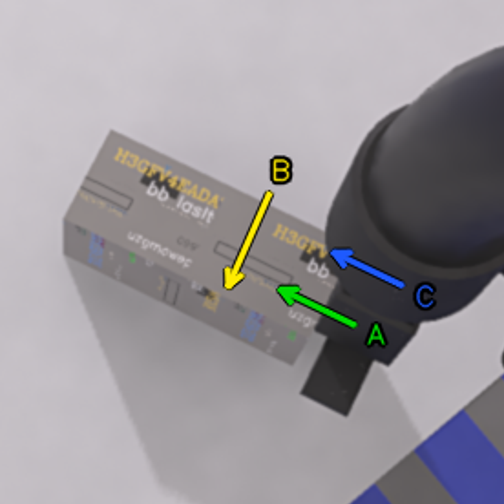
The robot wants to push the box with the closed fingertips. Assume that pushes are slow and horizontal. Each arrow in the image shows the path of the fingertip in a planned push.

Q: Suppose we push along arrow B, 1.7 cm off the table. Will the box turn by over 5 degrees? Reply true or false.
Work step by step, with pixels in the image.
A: The push goes from [269, 193] to [228, 285].
In the image, it goes mostly down.
The center of mass is at [203, 249]. Projected to the push's height, it's at [201, 257].
The push's line passes right of the center of mass.
Pushing down, right of the center of mass, turns it clockwise.
Answer: true
